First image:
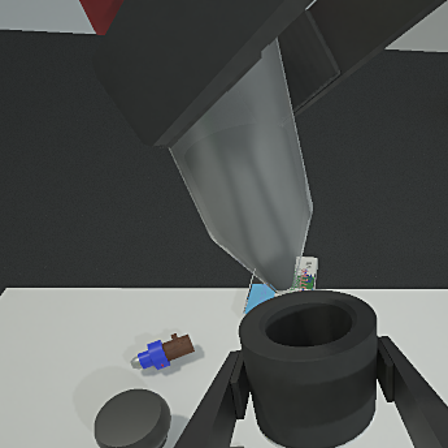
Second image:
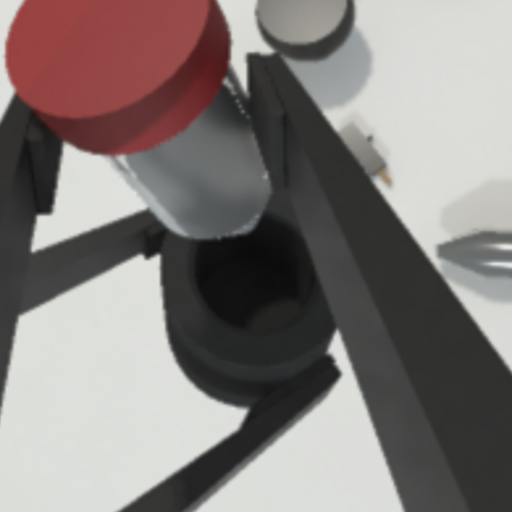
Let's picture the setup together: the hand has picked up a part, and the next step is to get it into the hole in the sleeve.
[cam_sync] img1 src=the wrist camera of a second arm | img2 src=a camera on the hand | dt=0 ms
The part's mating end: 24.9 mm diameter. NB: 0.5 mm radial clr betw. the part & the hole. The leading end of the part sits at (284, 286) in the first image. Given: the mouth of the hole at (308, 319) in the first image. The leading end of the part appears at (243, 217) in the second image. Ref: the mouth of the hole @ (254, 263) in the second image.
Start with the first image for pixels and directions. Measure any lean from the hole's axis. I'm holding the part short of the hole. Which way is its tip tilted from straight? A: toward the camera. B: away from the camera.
B
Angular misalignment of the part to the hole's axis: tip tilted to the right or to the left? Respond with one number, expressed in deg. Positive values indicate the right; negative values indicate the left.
+8
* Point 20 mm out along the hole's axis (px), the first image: (302, 254)
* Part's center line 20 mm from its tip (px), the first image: (263, 225)
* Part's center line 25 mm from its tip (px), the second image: (206, 165)
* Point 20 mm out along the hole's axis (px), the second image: (260, 223)
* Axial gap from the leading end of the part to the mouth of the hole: 10.9 mm
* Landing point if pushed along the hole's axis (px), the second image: (241, 239)
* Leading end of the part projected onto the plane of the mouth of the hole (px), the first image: (288, 320)
